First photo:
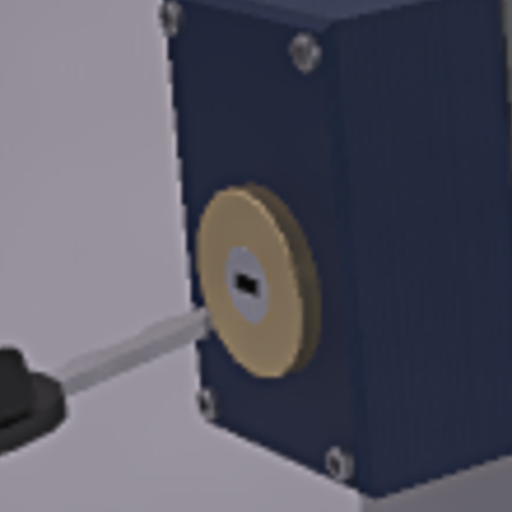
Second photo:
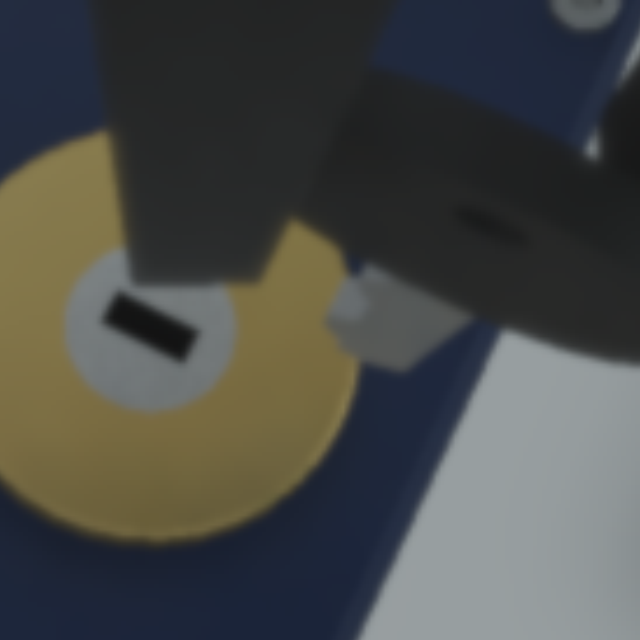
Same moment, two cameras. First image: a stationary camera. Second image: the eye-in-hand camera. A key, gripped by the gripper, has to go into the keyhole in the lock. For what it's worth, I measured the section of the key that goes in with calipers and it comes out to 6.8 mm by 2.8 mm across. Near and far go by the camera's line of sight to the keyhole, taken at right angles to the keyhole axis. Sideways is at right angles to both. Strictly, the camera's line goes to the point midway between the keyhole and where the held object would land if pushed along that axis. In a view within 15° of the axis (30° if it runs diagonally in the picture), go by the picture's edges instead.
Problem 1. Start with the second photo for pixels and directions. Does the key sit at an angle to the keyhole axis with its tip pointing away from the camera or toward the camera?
Away

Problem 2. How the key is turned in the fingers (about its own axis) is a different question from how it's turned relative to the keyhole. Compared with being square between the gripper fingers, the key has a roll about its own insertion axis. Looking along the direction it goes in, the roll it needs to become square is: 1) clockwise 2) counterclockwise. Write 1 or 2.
2

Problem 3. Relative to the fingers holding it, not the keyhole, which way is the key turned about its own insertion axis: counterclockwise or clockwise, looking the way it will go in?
Clockwise

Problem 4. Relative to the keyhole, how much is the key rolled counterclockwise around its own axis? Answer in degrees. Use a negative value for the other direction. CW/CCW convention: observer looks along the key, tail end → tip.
+0.7

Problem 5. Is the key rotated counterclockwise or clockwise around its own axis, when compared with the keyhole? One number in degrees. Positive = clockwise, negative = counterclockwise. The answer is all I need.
-0.7
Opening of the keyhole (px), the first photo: (247, 284)
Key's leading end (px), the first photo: (208, 316)
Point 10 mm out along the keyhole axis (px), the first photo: (194, 298)
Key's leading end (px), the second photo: (358, 336)
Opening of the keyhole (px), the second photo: (150, 327)
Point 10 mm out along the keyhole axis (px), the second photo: (161, 289)
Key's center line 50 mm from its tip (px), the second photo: (516, 184)
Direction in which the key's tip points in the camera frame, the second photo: [0.00, 0.15, 0.99]
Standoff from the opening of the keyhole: 15.6 mm
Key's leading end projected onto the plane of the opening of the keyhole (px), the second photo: (324, 392)
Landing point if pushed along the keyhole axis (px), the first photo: (292, 293)

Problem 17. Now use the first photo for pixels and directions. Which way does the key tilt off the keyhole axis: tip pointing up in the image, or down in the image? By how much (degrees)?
Up, 7.1°

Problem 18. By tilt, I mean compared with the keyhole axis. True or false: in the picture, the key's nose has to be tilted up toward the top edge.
False
